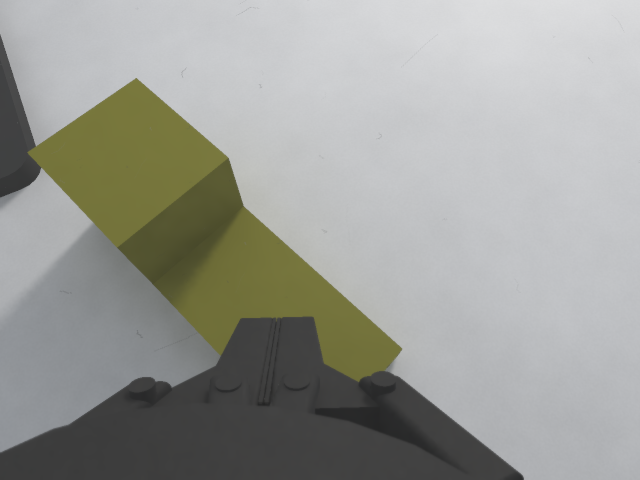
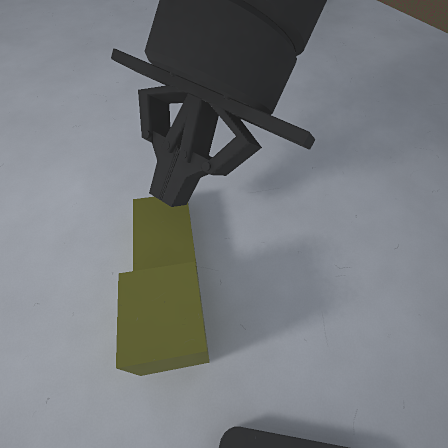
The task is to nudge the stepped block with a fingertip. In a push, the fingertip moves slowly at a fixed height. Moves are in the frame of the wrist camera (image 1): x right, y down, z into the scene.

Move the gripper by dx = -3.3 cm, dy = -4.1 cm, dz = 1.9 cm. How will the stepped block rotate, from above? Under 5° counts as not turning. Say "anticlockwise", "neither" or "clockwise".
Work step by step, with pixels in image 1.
The push goes from [278, 348] to [166, 186].
In image 1, it goes mostly up.
The center of mass is at [196, 239]. Projected to the push's height, it's at [178, 208].
The push's line passes through the center of mass.
Pushing up, through the center of mass, slides it with almost no turn.
Answer: neither
